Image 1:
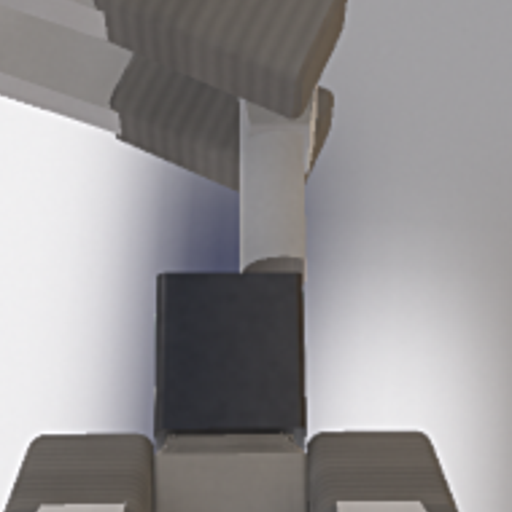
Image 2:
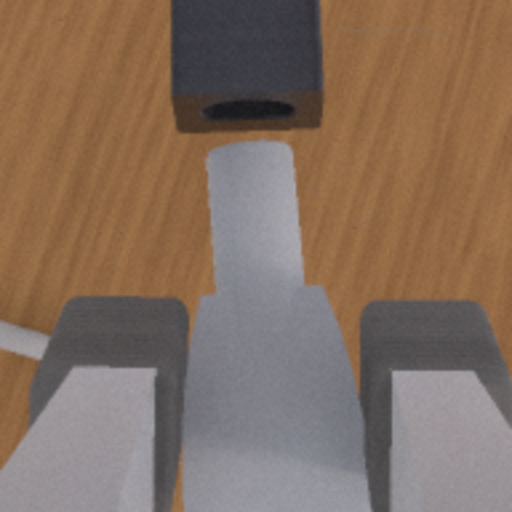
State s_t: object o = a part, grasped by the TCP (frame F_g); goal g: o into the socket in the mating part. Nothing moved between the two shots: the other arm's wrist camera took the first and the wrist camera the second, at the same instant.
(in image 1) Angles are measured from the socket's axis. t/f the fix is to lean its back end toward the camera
true
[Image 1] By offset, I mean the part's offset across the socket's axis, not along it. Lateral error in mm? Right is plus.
4 mm
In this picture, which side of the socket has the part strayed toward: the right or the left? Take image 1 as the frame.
It has strayed toward the right.
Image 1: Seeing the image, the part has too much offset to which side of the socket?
The right
